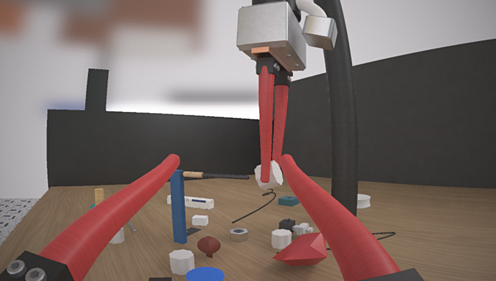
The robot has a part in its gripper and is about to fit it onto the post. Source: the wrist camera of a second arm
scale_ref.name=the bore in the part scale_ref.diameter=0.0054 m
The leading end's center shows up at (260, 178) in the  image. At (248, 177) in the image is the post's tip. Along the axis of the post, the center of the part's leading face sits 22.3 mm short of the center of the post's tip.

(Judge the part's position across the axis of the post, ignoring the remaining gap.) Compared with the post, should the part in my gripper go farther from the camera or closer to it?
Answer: It should go farther from the camera.
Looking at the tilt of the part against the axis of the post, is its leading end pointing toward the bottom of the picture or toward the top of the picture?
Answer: down
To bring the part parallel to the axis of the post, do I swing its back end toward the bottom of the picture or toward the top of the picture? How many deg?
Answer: 19° down
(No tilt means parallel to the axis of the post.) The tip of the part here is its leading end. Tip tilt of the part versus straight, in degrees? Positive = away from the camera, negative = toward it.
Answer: +5°
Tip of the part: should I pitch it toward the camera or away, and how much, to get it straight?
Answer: Toward, 5°
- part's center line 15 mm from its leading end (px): (272, 174)
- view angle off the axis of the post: 68°
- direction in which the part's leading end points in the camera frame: [-0.86, 0.35, 0.38]
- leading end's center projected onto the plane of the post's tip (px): (242, 177)
